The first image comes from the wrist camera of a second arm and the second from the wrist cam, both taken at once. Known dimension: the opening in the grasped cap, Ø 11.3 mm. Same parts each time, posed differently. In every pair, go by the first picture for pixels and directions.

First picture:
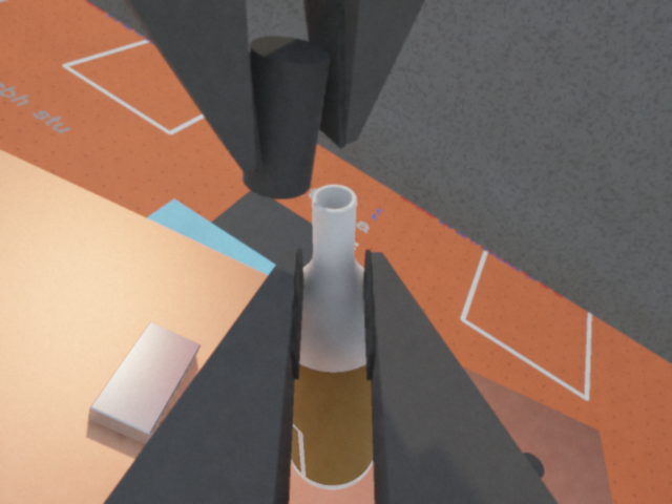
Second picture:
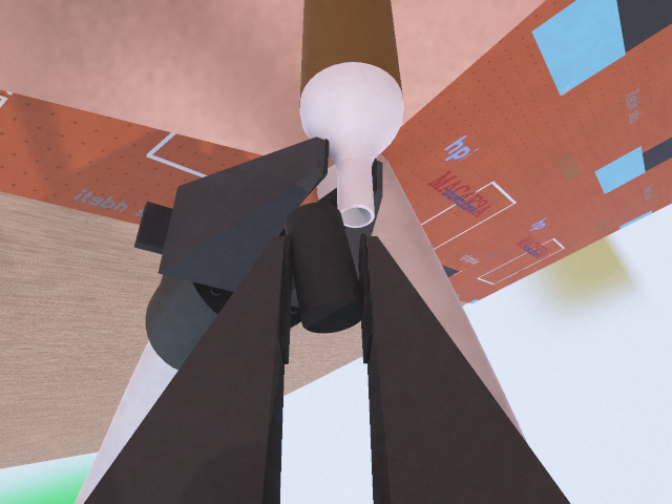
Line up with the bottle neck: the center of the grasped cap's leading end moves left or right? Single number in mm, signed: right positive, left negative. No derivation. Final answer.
13

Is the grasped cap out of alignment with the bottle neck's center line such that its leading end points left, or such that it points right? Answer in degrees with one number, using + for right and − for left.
-9

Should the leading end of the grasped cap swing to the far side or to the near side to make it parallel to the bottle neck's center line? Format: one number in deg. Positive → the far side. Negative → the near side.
6

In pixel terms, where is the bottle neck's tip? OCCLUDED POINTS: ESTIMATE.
(334, 197)

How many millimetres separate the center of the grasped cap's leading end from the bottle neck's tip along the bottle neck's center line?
5 mm

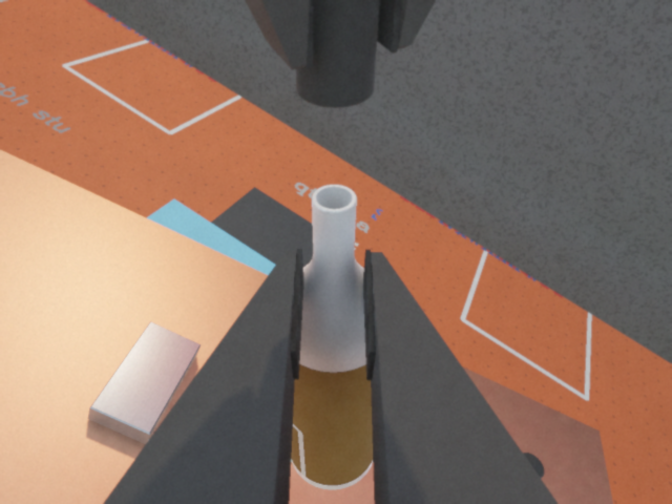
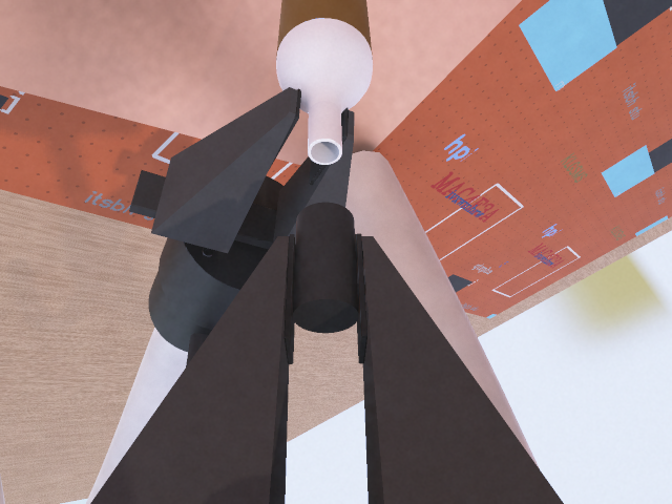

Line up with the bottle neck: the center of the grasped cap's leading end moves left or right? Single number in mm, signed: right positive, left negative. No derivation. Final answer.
0

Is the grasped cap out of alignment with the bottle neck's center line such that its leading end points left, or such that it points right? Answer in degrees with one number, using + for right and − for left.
0

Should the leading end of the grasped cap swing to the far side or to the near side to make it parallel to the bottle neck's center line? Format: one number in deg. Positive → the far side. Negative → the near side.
0

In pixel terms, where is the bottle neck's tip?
(334, 197)

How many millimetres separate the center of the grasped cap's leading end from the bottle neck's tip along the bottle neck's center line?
28 mm

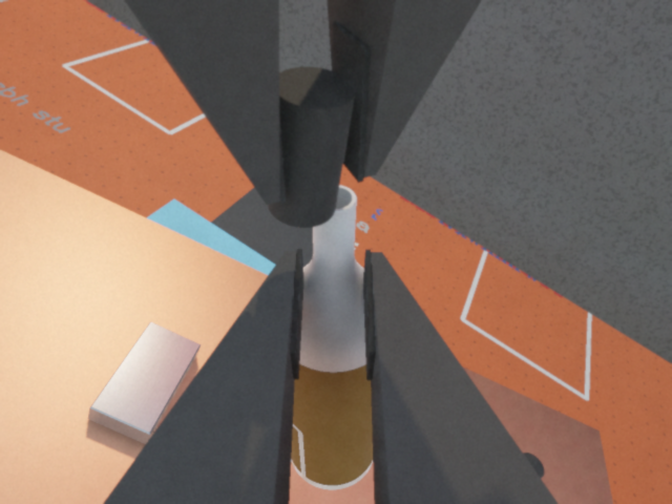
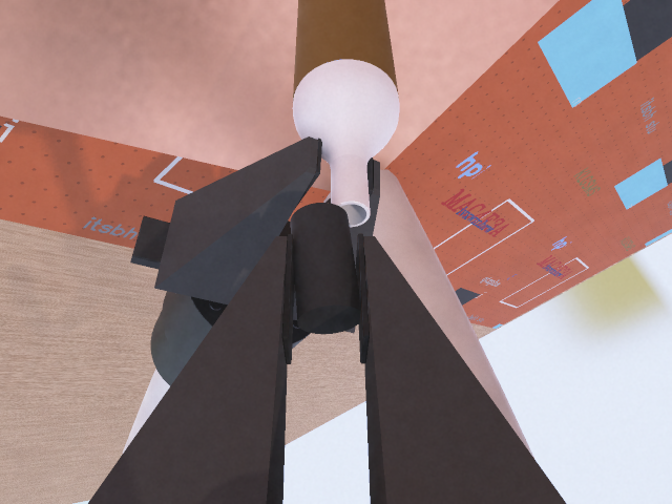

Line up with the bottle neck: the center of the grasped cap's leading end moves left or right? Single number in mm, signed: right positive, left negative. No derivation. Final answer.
8

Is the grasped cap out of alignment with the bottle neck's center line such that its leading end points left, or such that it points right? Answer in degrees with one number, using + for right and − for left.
-7

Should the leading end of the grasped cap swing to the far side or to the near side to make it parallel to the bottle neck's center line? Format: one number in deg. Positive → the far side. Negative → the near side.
-2

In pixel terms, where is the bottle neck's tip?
(334, 197)

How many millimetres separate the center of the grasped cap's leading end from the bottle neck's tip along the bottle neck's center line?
1 mm

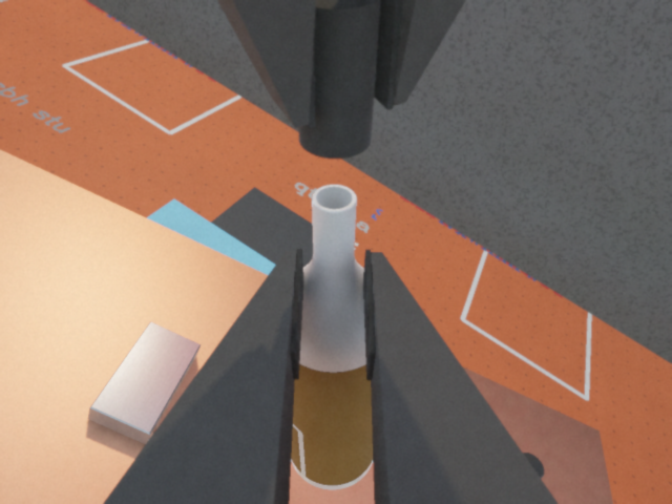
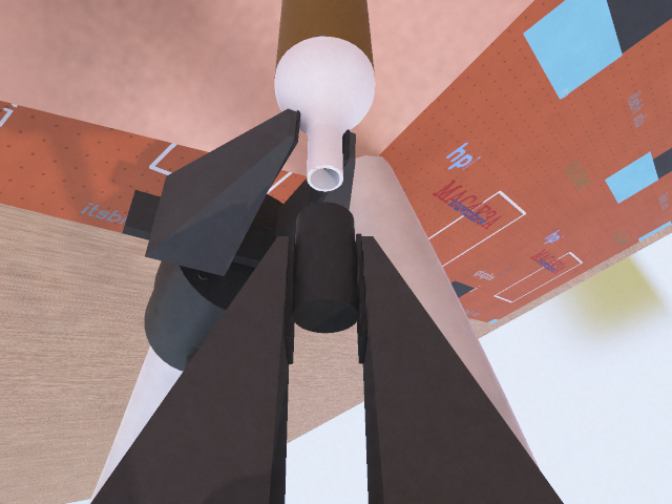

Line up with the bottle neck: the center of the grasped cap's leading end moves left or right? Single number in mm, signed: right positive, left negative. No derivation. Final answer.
0

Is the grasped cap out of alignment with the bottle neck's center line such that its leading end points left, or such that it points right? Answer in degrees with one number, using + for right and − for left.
0

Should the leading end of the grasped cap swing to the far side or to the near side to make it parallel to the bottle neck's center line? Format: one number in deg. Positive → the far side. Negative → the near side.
0

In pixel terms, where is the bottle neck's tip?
(334, 197)

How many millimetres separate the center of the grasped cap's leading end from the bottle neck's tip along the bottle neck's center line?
16 mm

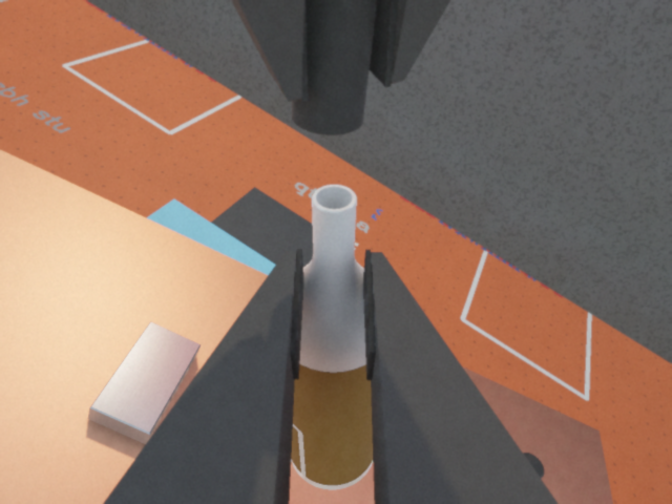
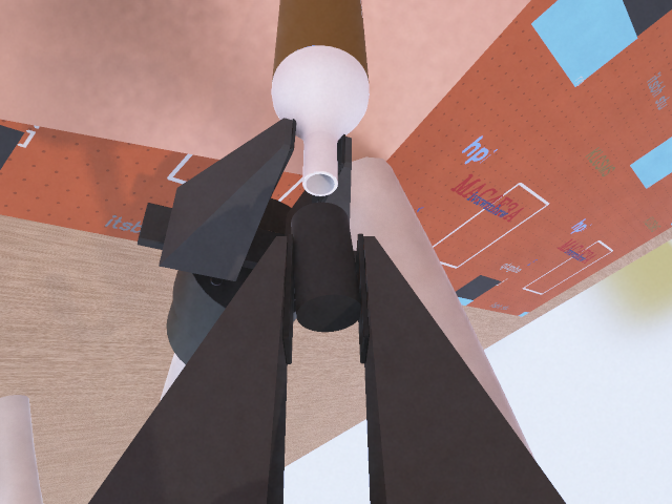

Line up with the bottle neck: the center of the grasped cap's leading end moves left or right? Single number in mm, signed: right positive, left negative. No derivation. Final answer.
2

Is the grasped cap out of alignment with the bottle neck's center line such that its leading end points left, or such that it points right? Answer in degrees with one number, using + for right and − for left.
-4

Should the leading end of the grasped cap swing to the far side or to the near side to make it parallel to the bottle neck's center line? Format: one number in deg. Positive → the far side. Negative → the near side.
4

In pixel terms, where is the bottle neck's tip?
(334, 197)

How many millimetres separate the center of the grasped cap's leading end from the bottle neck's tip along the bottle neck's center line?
19 mm

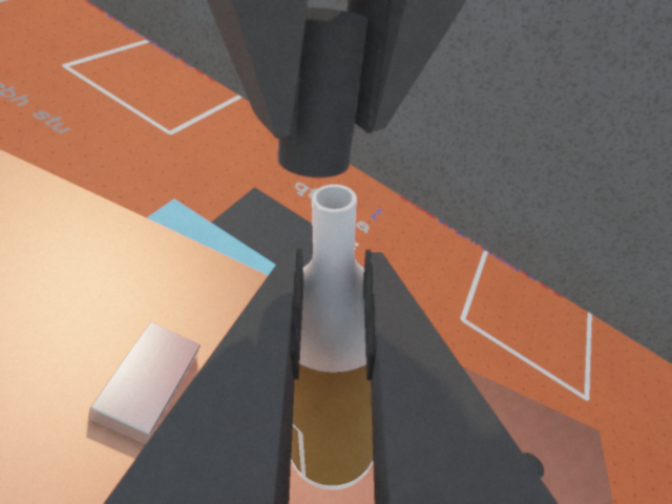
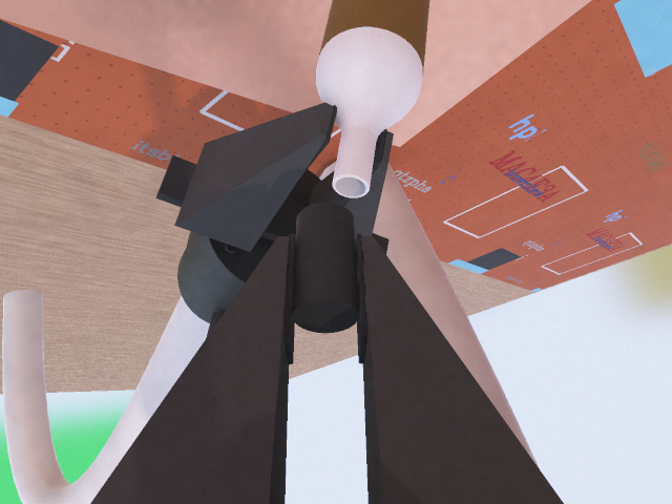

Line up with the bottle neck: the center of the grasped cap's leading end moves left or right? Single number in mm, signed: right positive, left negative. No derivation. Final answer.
5

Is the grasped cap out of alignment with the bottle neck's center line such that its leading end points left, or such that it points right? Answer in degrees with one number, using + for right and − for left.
-5

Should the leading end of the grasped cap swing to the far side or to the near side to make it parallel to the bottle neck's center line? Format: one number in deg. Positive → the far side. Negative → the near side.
10

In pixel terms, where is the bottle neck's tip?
(334, 197)

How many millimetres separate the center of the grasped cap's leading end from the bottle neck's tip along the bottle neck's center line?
12 mm
